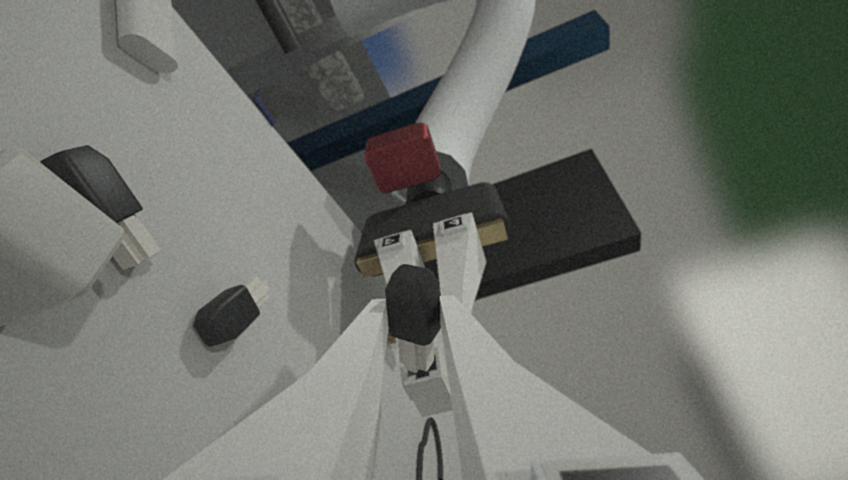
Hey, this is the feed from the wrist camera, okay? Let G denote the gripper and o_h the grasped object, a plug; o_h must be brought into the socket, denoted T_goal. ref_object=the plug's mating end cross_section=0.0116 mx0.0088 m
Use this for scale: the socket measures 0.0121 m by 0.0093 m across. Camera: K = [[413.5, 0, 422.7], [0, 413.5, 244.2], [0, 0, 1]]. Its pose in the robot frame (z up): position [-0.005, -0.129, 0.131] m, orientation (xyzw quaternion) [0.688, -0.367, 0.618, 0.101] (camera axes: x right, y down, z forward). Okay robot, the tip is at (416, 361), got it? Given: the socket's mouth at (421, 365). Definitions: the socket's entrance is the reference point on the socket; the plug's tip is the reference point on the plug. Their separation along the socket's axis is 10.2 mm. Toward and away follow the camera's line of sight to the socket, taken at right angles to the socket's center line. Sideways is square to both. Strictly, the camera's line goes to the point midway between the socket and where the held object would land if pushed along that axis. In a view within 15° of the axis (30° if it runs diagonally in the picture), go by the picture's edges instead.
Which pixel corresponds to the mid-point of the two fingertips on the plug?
(413, 308)
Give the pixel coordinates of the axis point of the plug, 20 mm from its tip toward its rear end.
(414, 320)
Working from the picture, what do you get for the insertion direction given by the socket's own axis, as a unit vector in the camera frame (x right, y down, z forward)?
[0.30, 0.77, 0.57]
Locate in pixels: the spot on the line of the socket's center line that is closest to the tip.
(414, 350)
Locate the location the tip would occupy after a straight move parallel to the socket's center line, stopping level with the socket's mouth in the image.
(424, 377)
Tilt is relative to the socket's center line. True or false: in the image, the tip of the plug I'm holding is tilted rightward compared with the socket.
False
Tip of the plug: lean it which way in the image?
Right
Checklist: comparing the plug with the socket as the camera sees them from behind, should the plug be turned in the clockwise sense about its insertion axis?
No
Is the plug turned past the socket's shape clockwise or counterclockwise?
clockwise
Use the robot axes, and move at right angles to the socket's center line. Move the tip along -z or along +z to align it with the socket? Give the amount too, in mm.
1.2 mm -z
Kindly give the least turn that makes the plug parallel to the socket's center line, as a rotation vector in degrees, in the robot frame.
[-15, 0, 9]
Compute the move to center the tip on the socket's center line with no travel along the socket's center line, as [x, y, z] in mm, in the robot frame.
[5.8, -0.2, -1.2]
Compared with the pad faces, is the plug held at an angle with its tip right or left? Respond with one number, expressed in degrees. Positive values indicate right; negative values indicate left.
0
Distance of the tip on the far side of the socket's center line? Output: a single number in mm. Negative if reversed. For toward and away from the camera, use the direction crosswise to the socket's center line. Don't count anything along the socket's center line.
-5.8
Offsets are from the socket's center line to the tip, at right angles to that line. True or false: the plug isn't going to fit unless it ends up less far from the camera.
False
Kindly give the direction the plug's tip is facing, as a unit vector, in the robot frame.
[-0.19, -0.92, -0.34]
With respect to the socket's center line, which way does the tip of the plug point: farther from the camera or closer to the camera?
closer
